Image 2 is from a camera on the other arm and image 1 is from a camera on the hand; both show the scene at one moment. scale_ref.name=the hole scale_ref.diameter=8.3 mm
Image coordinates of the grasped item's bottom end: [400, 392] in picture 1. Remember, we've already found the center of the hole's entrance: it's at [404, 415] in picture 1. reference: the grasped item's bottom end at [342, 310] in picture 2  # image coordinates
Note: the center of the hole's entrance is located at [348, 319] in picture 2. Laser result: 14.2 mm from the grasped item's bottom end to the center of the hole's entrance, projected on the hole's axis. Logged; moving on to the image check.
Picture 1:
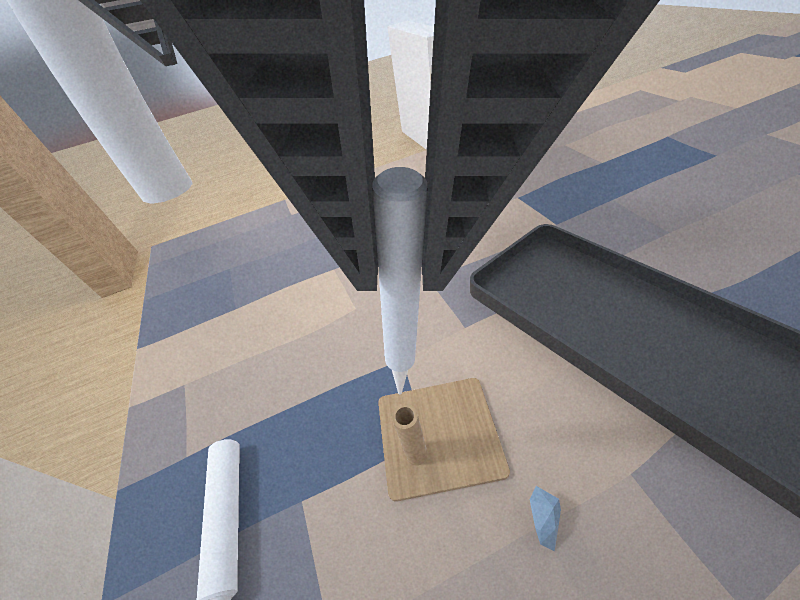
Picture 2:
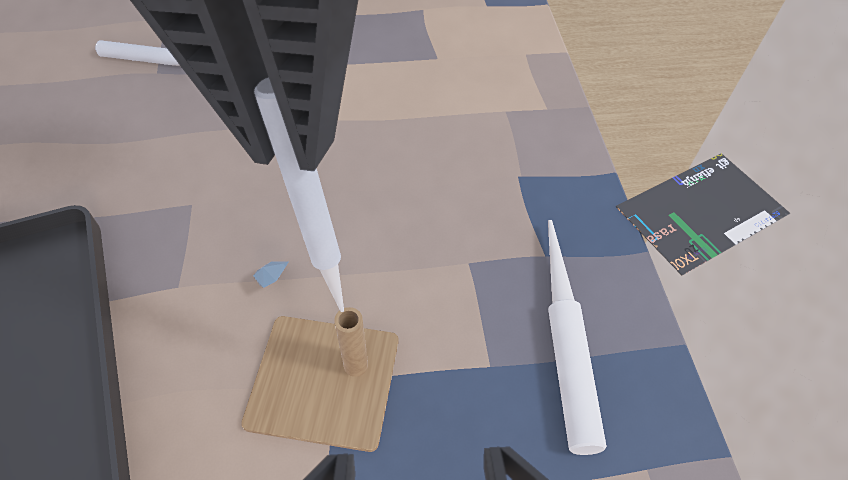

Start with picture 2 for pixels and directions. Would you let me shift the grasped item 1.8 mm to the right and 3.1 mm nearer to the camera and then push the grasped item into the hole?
No. That move goes the wrong way. Swing the grasped item's top 4° to the right and 9° nearer to the camera, pivoting on its lower end. Move the grasped item 1.8 mm to the right and 3.1 mm further from the camera. Then slide it straight in.
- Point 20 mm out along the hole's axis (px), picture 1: [397, 393]
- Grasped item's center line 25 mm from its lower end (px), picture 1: [400, 365]
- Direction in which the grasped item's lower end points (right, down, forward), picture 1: [0.00, 0.60, 0.80]
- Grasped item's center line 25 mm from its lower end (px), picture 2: [329, 269]
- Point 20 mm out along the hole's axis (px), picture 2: [344, 295]
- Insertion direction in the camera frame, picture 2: [-0.03, 0.57, 0.82]
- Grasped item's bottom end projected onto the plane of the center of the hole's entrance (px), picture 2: [345, 327]
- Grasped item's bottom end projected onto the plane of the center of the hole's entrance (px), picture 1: [404, 408]
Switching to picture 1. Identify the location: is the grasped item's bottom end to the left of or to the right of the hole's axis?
Right
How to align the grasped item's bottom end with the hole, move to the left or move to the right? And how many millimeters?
Left, 1.0 mm
